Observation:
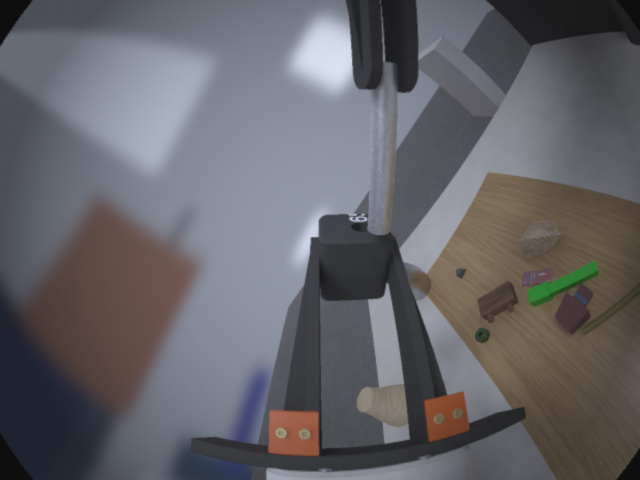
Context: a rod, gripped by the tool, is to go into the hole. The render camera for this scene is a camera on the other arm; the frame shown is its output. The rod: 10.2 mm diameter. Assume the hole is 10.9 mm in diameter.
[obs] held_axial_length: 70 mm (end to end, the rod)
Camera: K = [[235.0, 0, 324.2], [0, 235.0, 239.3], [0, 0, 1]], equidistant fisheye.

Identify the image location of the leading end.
(378, 229)
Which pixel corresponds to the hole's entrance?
(361, 227)
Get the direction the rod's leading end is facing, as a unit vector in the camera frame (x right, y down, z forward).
[0.04, 0.86, 0.52]
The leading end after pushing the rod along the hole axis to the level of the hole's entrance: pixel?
(377, 241)
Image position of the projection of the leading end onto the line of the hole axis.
(362, 216)
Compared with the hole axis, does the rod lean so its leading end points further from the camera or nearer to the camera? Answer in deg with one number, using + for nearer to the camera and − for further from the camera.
-1
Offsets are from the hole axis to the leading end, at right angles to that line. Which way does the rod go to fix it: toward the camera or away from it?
Away from the camera, 13.2 mm.
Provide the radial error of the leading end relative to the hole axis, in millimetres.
15.6 mm
